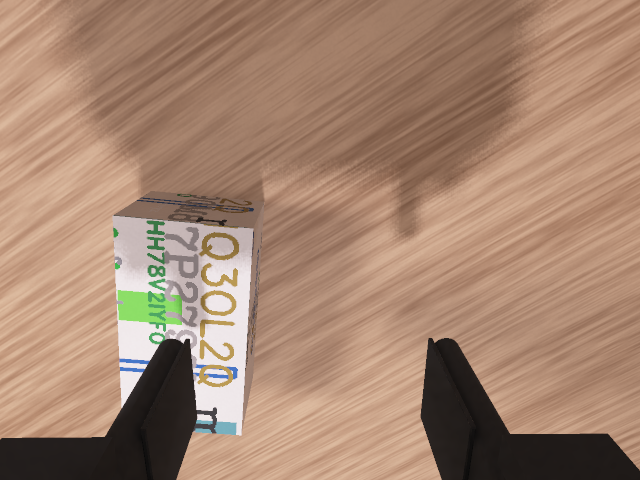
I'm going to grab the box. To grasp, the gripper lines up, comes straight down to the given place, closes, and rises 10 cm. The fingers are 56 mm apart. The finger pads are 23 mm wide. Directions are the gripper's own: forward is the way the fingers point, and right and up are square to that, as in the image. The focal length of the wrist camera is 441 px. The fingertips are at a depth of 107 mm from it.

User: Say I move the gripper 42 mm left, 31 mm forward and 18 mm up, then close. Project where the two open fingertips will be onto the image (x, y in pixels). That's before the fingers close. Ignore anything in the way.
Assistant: (72, 262) and (263, 262)

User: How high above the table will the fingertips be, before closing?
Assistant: 21 mm

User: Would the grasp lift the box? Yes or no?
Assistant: Yes
